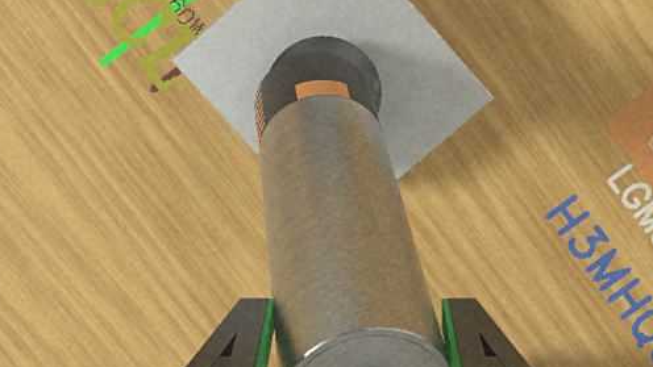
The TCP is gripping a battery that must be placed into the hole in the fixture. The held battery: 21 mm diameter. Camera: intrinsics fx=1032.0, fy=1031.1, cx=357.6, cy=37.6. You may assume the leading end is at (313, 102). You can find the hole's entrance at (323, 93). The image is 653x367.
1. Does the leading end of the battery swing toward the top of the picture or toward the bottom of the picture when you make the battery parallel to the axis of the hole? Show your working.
Leading end at (313, 102)
50 mm back along its center line: (347, 286)
If it were straight, that would be at (303, 170)
The difference has a component of 123.1 px toward the bottom of the picture
At about 7.21 px/mm, that's 123.1 / 7.21 = 17.1 mm
Its rear end leans asin(17.1 / 50) = 20° that way, so its leading end points toward the top of the picture
Answer: down
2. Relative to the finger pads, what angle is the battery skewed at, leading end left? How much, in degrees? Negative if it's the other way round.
8
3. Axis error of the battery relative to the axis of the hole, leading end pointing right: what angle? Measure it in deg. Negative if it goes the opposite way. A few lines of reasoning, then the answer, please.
Leading end at (313, 102)
50 mm back along its center line: (347, 286)
If it were straight, that would be at (303, 170)
The difference has a component of 43.4 px right
At about 7.44 px/mm, that's 43.4 / 7.44 = 5.8 mm
Its rear end leans asin(5.8 / 50) = 7° that way, so its leading end points left
Answer: -7
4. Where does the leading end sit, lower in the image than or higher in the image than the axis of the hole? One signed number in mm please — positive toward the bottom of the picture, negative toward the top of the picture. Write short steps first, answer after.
Leading end at (313, 102), hole at (323, 93)
Gap along the axis ≈ 5.0 mm
Pushed straight in, it lands at (313, 97)
Its miss has a component of 3.5 px toward the bottom of the picture
Scale that way ≈ 5.34 px/mm
Offset = 3.5 / 5.34 = 0.7 mm
Answer: 0.7
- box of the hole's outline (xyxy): [264, 35, 381, 150]
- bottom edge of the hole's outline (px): (323, 151)
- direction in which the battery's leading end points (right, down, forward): [-0.13, -0.45, 0.88]
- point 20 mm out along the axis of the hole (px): (321, 114)
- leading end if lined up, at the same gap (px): (322, 98)
